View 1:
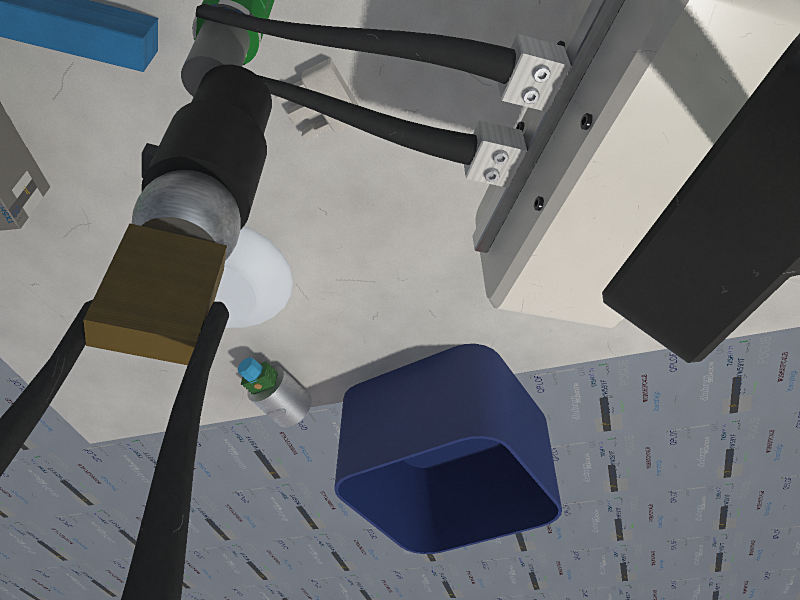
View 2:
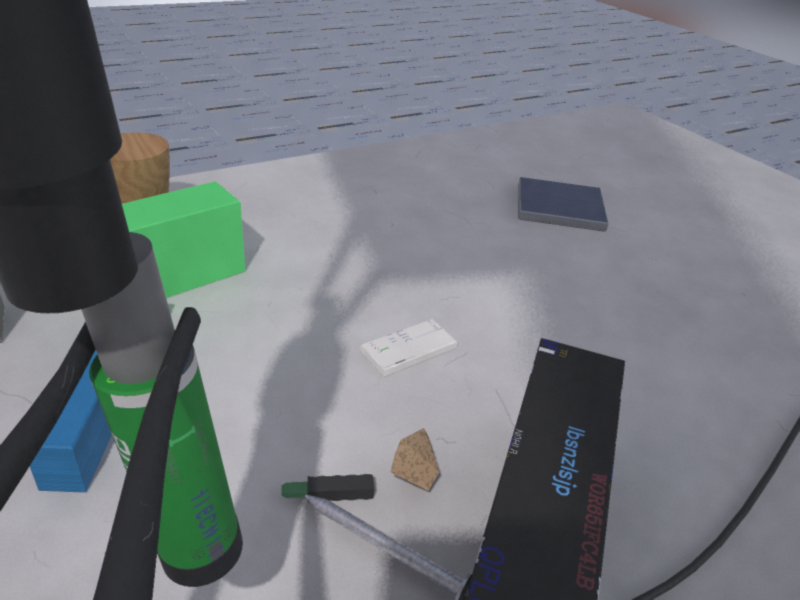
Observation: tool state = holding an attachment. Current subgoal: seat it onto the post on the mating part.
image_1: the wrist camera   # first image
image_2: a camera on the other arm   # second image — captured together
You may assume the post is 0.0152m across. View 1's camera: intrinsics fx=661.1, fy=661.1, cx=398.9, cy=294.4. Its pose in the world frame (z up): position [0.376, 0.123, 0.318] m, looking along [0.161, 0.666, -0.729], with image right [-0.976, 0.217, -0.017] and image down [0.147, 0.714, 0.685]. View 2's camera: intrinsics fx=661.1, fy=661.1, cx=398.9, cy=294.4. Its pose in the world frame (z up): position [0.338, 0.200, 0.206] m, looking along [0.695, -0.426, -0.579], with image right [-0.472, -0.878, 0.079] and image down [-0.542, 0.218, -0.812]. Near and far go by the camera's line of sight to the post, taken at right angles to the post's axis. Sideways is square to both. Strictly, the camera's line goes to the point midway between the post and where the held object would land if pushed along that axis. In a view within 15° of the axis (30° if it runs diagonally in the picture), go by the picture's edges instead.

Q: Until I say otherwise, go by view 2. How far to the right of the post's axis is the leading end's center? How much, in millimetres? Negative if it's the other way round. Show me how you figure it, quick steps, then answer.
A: Leading end at (74, 277), post at (109, 253)
Gap along the axis ≈ 0.4 mm
Pushed straight on, it lands at (74, 279)
Its miss has a component of 41.1 px left
Scale that way ≈ 6.14 px/mm
Offset = 41.1 / 6.14 = 6.7 mm
Final answer: -6.7
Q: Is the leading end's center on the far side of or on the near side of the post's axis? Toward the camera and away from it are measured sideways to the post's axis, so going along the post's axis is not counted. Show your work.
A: View 2: leading end at (74, 277), post at (109, 253)
View 1: leading end at (236, 97), post at (207, 80)
Let g be the gap along the axis, d the offset away from view 2's camera, and s the offset to the right in view 2
s ≈ -6.7 mm
In view 2 it looks -2.7 mm out along the axis: 0.87 g + 0.49 d + 0.01 s = -2.7
In view 1 it looks 8.9 mm across the axis (right is positive): -0.72 d - 0.7 s = 8.9
Solving: g = 0.3 mm, d = -5.8 mm
Final answer: Near side
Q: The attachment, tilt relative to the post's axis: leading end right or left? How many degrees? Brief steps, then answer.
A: Leading end at (74, 277)
30 mm back along its center line: (16, 106)
If it were straight, that would be at (12, 108)
The difference has a component of 4.4 px right
At about 7.67 px/mm, that's 4.4 / 7.67 = 0.6 mm
Its back end leans asin(0.6 / 30) = 1° that way, so its leading end points left
Final answer: Left, 1 degree
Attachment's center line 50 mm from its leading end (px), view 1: (193, 207)
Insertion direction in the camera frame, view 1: [0.02, -0.74, 0.67]
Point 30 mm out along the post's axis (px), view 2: (57, 90)
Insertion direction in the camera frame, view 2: [0.00, 0.80, 0.59]
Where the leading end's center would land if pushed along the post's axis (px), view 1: (236, 96)
